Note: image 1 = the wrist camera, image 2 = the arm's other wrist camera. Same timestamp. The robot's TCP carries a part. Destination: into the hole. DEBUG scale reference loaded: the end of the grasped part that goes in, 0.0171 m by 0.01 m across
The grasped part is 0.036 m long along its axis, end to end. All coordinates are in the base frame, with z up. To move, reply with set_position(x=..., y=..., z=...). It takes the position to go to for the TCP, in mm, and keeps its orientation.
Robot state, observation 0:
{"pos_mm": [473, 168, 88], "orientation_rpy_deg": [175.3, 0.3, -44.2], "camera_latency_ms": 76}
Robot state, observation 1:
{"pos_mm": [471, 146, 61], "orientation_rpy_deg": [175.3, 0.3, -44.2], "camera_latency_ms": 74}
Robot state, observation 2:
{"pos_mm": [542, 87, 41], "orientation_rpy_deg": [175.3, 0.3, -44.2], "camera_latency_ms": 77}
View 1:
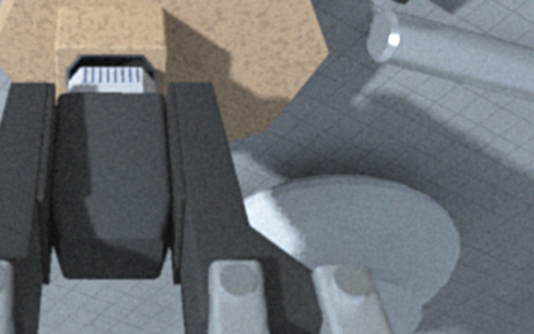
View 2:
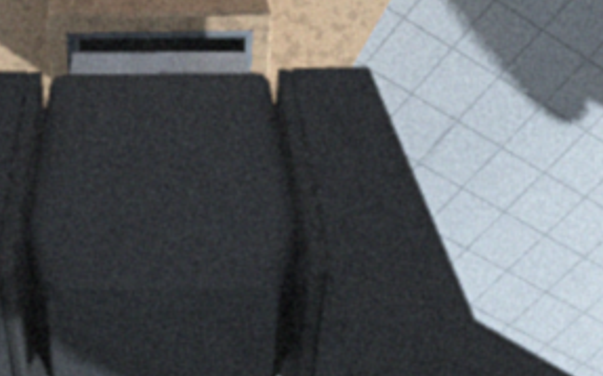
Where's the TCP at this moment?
[542, 87, 41]
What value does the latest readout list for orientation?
[175.3, 0.3, -44.2]
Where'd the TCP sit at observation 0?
[473, 168, 88]
